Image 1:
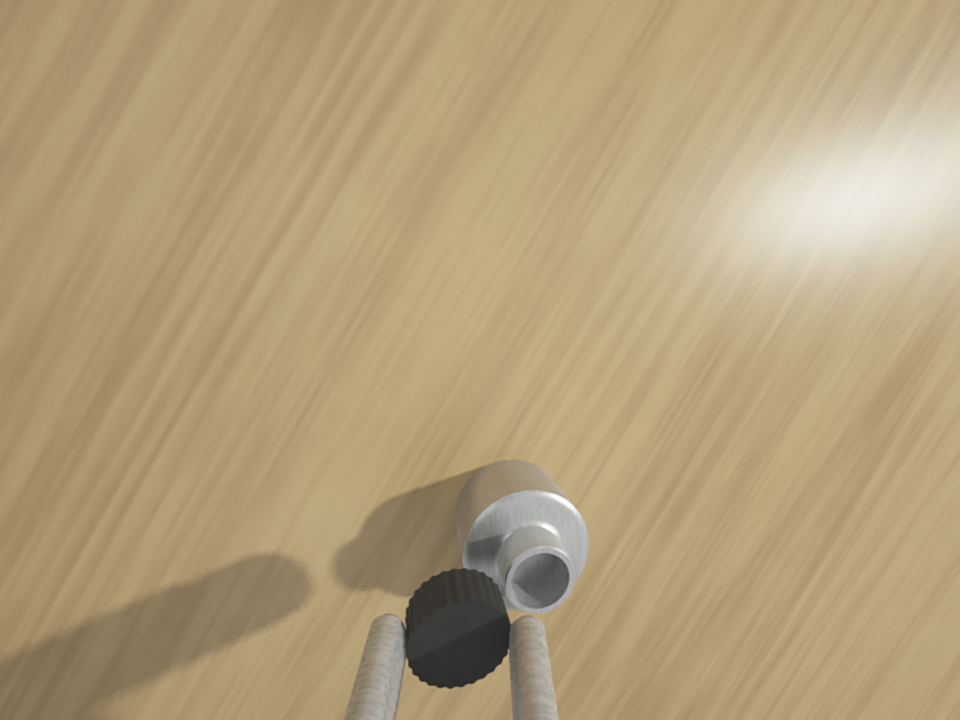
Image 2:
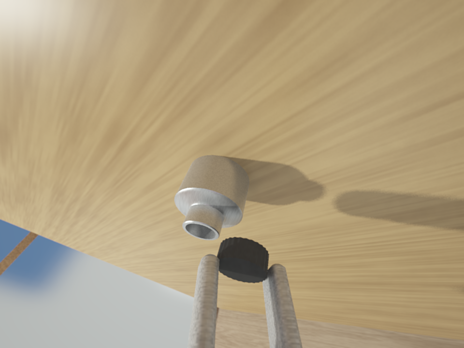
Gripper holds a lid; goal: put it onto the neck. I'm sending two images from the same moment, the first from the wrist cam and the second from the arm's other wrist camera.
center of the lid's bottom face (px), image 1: [454, 609]
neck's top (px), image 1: [540, 581]
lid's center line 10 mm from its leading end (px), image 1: [459, 639]
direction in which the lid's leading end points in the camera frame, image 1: [-0.21, -0.24, 0.95]
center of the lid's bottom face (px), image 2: [244, 251]
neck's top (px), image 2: [200, 231]
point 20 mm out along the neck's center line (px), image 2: [189, 264]
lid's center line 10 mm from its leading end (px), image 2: [240, 267]
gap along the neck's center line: 0.0042 m
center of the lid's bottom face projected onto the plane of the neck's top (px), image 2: [245, 244]
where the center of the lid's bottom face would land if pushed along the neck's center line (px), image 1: [453, 599]
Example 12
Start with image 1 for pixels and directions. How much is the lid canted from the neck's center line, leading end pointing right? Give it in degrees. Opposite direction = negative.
-1
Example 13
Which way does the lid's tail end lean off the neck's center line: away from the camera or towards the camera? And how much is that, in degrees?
7 deg away
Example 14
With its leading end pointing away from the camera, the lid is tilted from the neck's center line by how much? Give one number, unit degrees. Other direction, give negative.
-7
